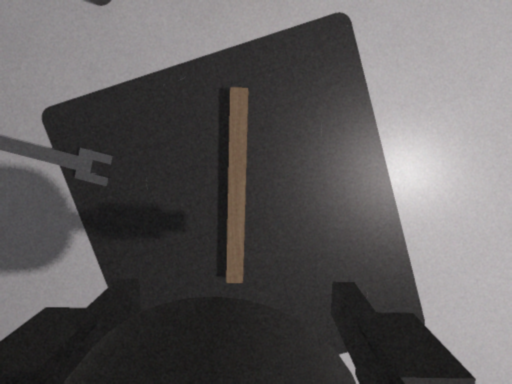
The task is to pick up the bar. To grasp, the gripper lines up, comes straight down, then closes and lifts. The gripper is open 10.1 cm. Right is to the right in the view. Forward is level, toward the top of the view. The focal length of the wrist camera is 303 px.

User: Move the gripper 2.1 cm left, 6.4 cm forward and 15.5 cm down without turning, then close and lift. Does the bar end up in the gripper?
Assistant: Yes

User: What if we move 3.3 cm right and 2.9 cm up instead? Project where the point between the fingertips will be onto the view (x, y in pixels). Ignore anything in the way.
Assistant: (306, 327)

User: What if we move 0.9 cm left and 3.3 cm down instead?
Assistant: (226, 270)

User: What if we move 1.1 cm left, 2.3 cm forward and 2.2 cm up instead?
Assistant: (207, 270)
